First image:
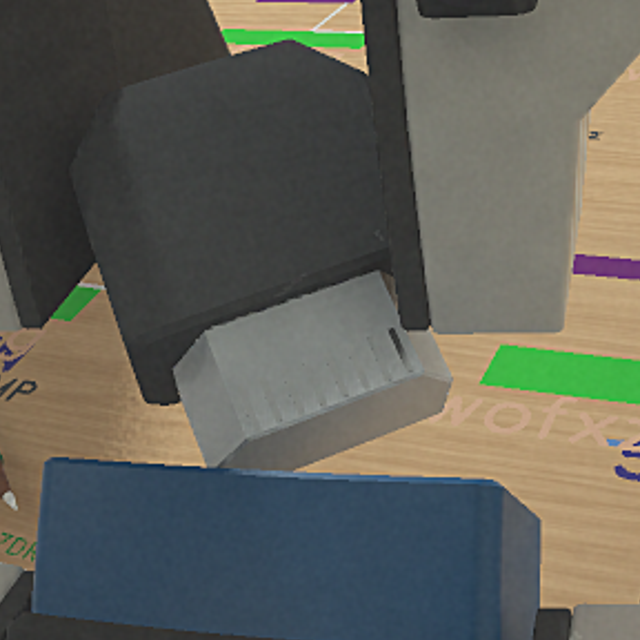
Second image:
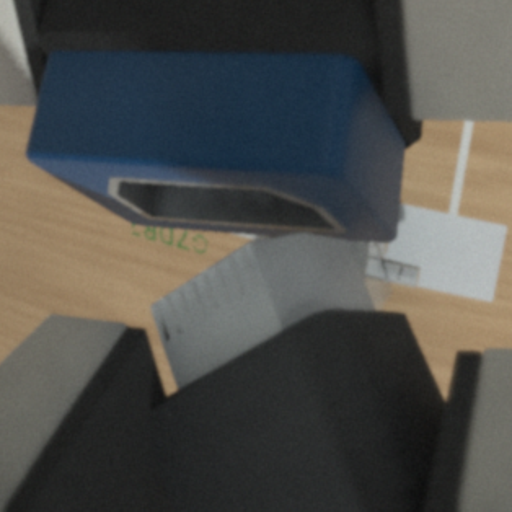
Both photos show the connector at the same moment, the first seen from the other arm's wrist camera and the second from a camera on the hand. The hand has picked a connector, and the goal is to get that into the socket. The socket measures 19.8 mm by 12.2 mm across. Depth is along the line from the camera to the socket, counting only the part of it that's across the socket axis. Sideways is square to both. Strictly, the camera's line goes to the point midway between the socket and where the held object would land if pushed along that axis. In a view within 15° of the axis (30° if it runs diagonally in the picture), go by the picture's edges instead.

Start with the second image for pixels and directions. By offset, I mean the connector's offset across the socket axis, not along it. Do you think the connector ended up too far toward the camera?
No
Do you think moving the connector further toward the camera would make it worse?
No
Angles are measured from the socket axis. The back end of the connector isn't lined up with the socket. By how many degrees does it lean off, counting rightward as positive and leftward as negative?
+25°
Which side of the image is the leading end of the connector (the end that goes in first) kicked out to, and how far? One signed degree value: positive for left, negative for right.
25°
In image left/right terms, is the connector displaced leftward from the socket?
No
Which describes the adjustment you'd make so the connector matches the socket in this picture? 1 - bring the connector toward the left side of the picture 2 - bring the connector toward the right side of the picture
1
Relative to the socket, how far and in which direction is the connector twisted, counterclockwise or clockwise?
It's twisted 19° counterclockwise.
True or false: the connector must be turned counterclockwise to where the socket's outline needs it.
False
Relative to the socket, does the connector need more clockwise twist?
Yes.
